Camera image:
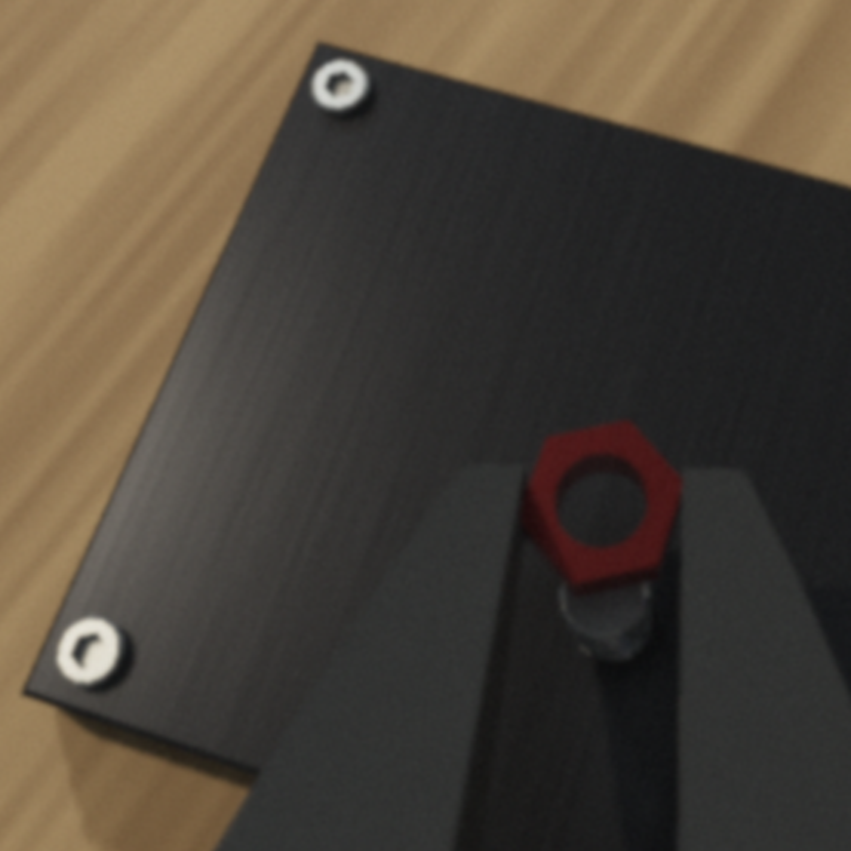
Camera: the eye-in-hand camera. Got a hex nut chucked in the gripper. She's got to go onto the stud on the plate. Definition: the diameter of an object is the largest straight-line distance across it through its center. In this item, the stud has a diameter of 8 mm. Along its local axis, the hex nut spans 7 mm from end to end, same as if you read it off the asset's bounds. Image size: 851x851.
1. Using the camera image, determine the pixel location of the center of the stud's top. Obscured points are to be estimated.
(603, 592)

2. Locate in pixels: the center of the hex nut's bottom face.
(604, 518)

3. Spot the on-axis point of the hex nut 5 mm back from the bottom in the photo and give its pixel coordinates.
(602, 504)

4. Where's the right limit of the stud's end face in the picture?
(646, 592)

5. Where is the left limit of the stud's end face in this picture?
(560, 592)

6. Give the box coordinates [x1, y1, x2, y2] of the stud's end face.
[560, 548, 646, 636]

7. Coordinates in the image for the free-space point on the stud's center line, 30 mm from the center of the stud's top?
(577, 519)

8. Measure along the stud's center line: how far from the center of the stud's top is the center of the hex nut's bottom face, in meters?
Unclear from nearly end-on: roughly 0.0000 to 0.0060 m. A look from the side would settle it.

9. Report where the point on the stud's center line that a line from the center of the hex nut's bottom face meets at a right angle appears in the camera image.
(602, 589)

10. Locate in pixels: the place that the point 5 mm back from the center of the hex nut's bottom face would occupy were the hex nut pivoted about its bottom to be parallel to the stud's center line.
(600, 505)

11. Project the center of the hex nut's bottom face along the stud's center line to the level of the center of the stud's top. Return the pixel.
(605, 521)

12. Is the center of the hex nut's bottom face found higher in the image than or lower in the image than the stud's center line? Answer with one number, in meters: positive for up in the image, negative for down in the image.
+0.0062

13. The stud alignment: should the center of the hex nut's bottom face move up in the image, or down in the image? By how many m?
Down, 0.0062 m

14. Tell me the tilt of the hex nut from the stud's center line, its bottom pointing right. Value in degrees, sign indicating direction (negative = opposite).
-2
